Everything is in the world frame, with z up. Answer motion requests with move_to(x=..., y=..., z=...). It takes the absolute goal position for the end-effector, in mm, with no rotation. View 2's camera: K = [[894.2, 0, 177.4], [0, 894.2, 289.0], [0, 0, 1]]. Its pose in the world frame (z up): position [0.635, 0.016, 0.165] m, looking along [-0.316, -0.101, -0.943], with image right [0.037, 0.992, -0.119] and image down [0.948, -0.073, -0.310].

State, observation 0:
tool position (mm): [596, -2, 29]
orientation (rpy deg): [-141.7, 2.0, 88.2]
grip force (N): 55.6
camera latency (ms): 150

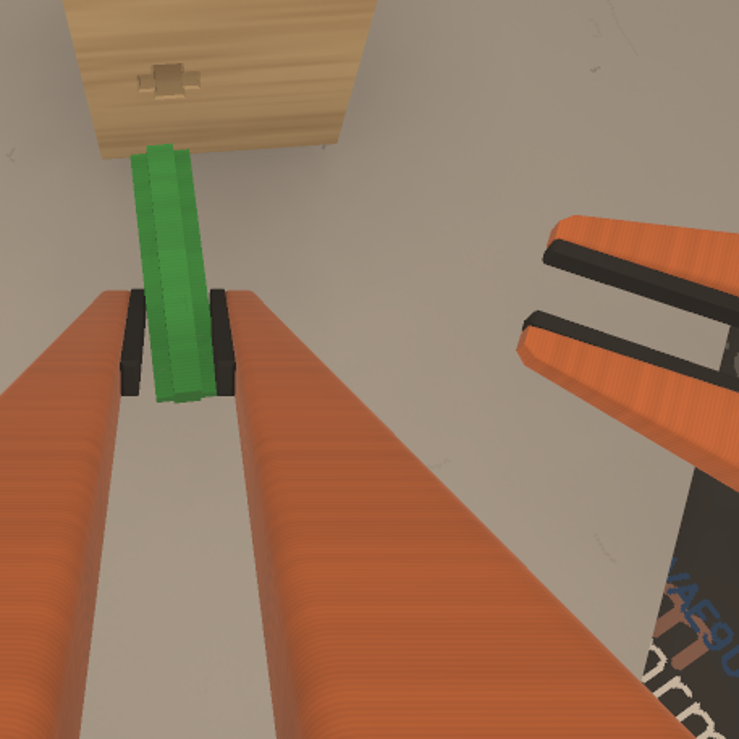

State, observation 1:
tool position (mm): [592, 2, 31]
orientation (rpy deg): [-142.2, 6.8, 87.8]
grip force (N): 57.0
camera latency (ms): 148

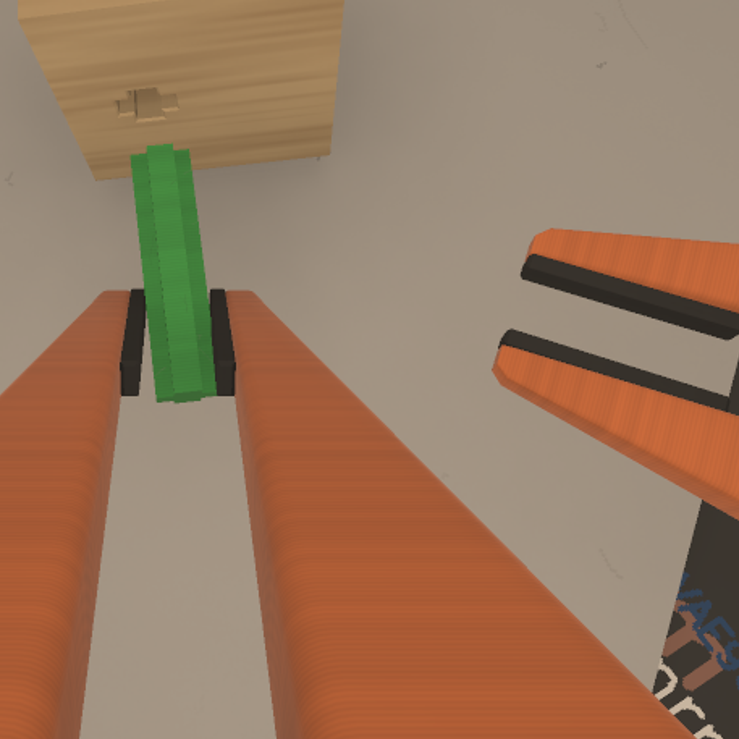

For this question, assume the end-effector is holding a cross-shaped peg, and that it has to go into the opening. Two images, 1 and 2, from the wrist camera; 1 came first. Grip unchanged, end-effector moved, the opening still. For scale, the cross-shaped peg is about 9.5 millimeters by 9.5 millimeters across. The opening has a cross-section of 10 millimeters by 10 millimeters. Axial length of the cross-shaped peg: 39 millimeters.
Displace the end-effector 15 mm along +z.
move_to(x=592, y=2, z=46)
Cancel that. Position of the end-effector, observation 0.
[596, -2, 29]
